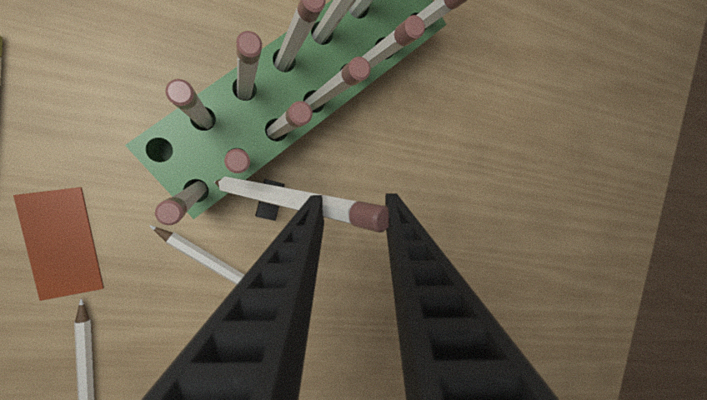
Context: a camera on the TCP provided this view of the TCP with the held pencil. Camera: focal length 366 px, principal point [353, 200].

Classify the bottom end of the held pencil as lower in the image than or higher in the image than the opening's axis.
Lower
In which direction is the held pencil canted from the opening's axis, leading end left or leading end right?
Left
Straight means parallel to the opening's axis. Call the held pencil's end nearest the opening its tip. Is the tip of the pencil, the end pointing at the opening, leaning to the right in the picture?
No
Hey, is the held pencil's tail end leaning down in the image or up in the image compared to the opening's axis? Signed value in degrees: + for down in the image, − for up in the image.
3
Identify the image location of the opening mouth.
[159, 149]
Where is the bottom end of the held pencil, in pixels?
[214, 182]
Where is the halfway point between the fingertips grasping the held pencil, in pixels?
[354, 209]
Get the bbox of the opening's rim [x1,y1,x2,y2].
[145, 137, 173, 162]
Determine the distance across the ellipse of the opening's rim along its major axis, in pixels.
28
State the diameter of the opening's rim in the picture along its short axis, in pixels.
25
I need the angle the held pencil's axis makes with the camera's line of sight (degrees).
24
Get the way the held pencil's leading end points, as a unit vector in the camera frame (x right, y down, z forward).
[-0.70, -0.13, 0.71]
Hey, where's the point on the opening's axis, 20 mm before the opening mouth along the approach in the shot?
[151, 149]
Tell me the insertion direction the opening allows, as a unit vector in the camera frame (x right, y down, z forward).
[-0.30, -0.11, 0.95]
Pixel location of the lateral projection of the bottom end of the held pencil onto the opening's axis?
[156, 149]
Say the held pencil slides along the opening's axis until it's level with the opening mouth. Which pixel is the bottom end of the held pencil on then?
[215, 181]
